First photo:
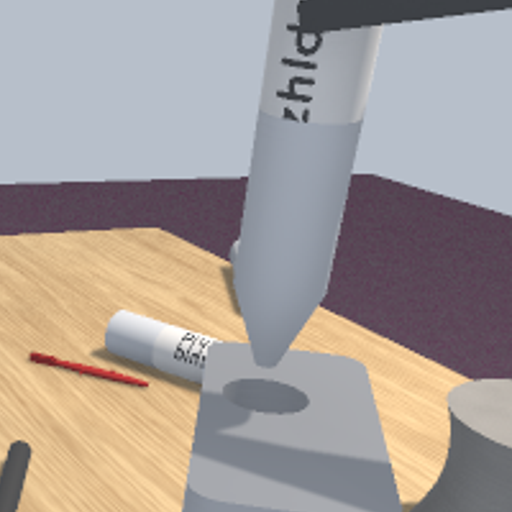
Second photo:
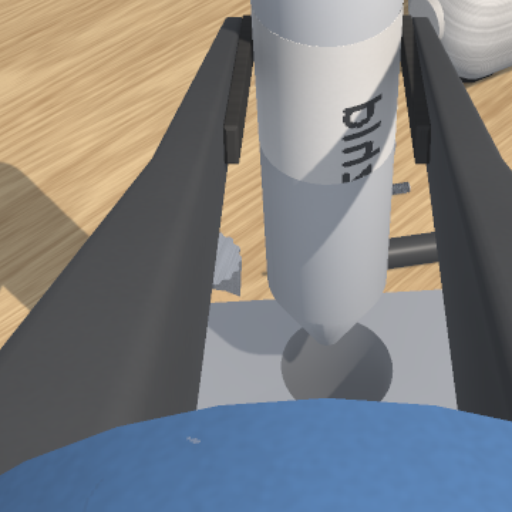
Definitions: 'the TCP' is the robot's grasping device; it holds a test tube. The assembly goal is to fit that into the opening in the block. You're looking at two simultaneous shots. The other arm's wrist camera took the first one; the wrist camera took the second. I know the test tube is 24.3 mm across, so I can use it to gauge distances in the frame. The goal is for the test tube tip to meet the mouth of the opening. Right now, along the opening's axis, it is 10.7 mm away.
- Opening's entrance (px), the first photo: [265, 395]
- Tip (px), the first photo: [265, 363]
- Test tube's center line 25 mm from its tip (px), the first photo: [281, 274]
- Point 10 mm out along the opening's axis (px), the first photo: [271, 362]
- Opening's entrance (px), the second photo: [337, 366]
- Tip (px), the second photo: [327, 333]
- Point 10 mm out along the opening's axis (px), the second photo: [340, 341]
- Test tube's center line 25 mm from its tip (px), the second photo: [327, 263]
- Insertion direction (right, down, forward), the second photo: [-0.08, 0.74, 0.67]
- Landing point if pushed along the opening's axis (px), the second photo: [323, 359]
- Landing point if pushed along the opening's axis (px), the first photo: [259, 398]
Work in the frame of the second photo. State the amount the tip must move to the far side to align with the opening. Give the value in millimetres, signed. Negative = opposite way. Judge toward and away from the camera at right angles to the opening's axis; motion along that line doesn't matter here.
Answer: -1
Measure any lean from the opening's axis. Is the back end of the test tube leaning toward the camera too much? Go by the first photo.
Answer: Yes
